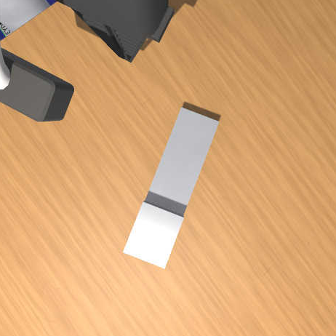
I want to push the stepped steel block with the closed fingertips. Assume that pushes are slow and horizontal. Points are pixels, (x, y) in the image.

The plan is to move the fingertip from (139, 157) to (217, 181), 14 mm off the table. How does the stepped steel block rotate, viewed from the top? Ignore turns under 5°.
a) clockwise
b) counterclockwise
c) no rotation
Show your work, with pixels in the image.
In the image, it goes mostly right.
The center of mass is at (168, 196).
The push's line passes above the center of mass.
Pushing right, above the center of mass, turns it clockwise.
Answer: a
